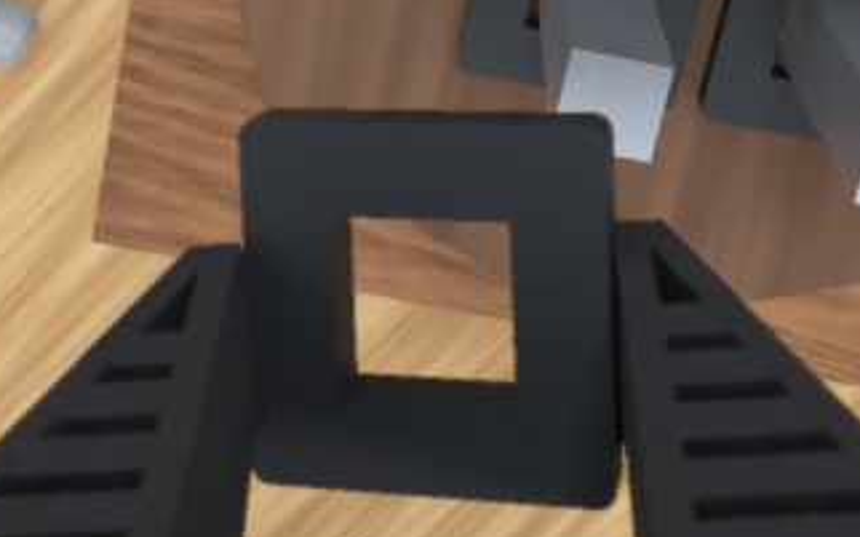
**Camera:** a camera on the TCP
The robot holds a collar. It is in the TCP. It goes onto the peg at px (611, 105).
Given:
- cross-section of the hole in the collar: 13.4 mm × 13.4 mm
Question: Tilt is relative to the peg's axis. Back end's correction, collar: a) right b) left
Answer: a

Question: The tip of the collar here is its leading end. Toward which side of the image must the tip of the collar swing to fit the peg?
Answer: Left

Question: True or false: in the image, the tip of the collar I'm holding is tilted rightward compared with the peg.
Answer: True

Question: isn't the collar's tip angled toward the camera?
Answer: no

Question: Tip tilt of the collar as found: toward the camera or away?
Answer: As found, the tip is tilted 12° away from the camera.

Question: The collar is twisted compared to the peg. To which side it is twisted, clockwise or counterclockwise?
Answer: Counterclockwise

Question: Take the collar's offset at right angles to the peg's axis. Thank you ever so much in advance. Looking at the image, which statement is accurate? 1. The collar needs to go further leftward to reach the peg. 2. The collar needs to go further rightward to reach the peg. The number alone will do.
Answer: 2

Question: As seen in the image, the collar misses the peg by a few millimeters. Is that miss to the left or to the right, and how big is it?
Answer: To the left, 15.7 mm
